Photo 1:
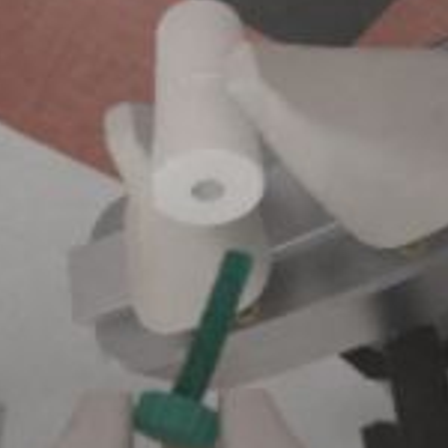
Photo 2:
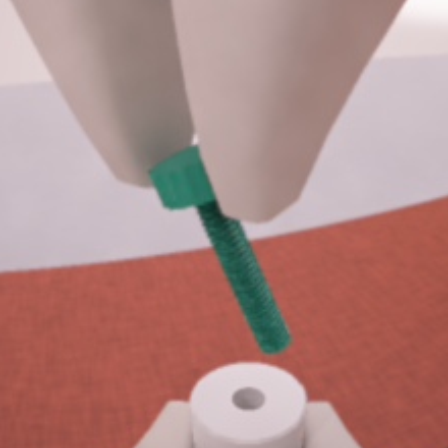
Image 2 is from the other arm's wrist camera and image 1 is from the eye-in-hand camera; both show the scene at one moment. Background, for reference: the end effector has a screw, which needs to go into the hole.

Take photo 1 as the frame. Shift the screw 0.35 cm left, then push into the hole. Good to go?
No. Swing the screw's tail end 20 deg right and 7 deg toward the camera, pivoting on its leading end. Then make that move, and guide it straight in.
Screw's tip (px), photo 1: (239, 256)
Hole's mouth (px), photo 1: (208, 191)
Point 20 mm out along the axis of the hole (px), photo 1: (212, 312)
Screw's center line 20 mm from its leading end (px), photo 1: (185, 399)
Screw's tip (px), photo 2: (275, 343)
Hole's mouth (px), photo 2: (248, 398)
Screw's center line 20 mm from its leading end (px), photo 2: (210, 196)
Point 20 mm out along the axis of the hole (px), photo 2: (249, 278)
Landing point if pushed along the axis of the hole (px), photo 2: (272, 407)
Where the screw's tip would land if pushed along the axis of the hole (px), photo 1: (234, 189)
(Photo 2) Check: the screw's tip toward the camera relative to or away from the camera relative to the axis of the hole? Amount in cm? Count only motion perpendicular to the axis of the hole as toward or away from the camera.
Toward, 0.16 cm
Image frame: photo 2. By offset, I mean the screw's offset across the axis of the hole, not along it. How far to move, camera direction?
1.6 mm away from the camera.
